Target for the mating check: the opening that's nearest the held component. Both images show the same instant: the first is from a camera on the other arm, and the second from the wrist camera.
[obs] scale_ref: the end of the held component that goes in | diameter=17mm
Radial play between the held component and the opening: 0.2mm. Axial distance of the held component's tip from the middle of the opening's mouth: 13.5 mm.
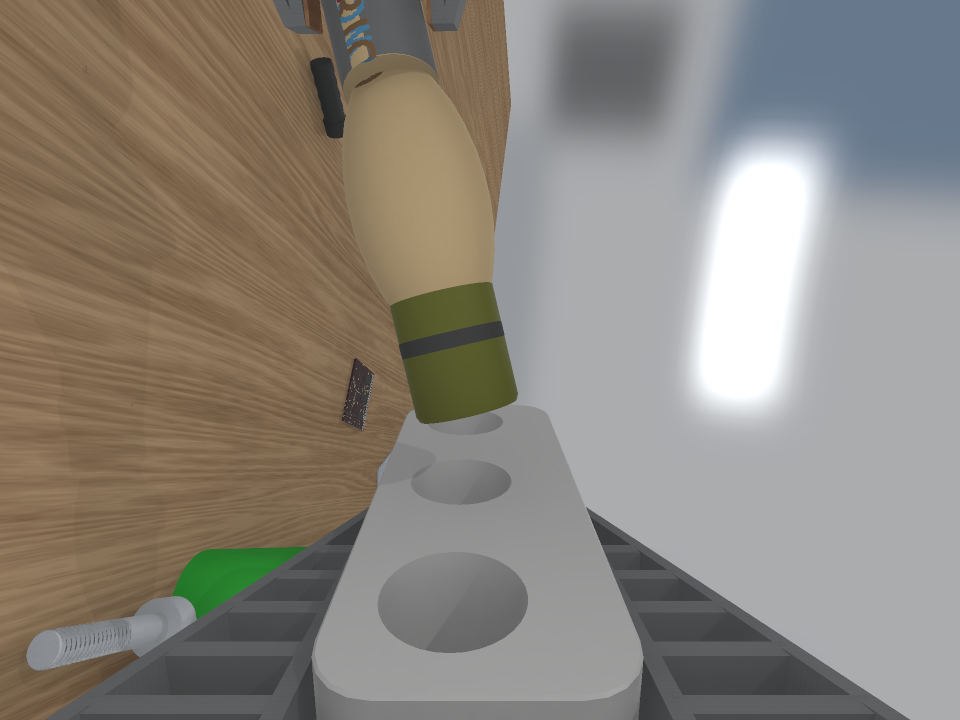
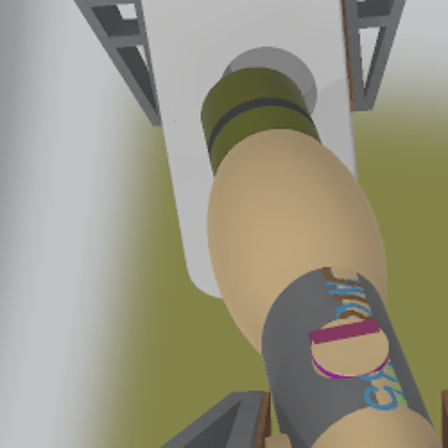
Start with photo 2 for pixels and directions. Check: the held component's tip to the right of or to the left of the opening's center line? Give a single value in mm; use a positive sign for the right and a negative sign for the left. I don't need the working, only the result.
-2.0

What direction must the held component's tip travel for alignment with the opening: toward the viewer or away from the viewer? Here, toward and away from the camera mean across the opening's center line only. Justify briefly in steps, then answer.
Photo 2: tip at (252, 110), opening at (268, 93)
Photo 1: tip at (468, 410), opening at (461, 479)
Let g be the gap along the axis, d the offset away from photo 2's camera, and s the offset to the right in photo 2
s ≈ -2.0 mm
In photo 2 it looks 3.3 mm out along the axis: 0.37 g + 0.93 d + 0.02 s = 3.3
In photo 1 it looks 11.1 mm out along the axis: 0.9 g + 0.41 d + 0.15 s = 11.1
Solving: g = 13.5 mm, d = -1.8 mm
Answer: away

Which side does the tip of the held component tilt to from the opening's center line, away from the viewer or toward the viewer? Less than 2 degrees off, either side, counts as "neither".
toward

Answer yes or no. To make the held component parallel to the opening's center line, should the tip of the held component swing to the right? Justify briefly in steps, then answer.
Tip at (252, 110)
50 mm back along its center line: (319, 322)
If it were straight, that would be at (212, 273)
The difference has a component of 117.1 px to the right
At about 8.49 px/mm, that's 117.1 / 8.49 = 13.8 mm
Its back end leans asin(13.8 / 50) = 16° that way, so its tip points to the left
Answer: yes
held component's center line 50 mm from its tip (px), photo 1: (397, 108)
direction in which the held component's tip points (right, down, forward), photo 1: [0.23, 0.97, 0.03]
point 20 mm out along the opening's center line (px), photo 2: (258, 138)
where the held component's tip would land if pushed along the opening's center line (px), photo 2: (259, 81)
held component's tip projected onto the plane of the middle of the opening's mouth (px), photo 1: (468, 486)
